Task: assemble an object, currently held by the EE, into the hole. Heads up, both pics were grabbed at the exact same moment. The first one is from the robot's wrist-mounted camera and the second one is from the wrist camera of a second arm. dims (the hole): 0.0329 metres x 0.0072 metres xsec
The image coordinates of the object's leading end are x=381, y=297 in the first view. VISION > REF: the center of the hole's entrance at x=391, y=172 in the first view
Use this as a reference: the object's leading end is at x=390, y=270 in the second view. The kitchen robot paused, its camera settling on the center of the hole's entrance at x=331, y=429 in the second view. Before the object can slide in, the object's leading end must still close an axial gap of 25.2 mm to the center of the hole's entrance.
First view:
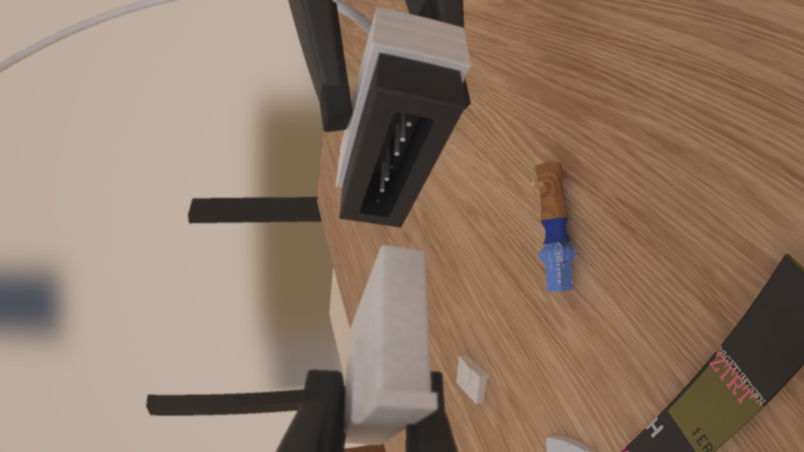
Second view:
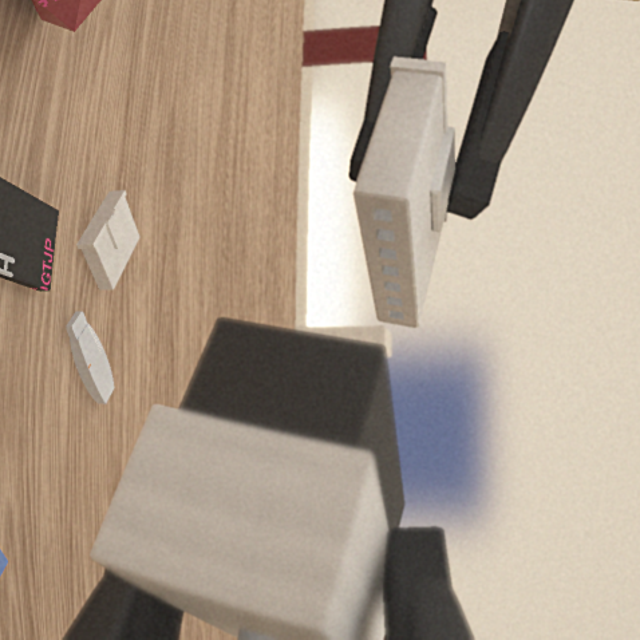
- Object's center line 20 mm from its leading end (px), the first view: x=378, y=410
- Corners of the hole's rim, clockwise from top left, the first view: x=394, y=111, x=435, y=119, x=389, y=217, x=358, y=213
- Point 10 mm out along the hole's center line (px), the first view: x=390, y=215
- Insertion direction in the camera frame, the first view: [0.01, -0.86, 0.51]
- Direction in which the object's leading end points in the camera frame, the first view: [0.00, -0.79, 0.61]
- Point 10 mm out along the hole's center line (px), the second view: x=354, y=353
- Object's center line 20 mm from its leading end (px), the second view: x=420, y=159
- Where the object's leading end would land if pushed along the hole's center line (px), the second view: x=340, y=441
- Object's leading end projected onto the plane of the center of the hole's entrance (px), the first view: x=384, y=181
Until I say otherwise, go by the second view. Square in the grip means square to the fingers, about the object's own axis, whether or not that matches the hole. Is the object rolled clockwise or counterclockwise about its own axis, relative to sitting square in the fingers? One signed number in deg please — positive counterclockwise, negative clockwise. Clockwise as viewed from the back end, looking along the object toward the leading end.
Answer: -16
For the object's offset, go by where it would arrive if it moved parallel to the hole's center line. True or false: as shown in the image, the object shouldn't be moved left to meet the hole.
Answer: False
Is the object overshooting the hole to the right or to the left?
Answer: right
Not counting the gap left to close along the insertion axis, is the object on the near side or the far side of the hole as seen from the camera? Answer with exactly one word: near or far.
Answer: far
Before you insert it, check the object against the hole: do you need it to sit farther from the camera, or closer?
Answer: Closer
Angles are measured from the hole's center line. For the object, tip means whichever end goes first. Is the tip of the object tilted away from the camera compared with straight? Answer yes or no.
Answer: yes
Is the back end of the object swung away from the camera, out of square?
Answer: No
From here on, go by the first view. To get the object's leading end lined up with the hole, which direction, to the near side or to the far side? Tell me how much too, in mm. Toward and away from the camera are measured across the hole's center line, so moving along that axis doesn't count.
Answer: Near side, 3 mm
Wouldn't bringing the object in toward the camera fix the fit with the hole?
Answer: Yes
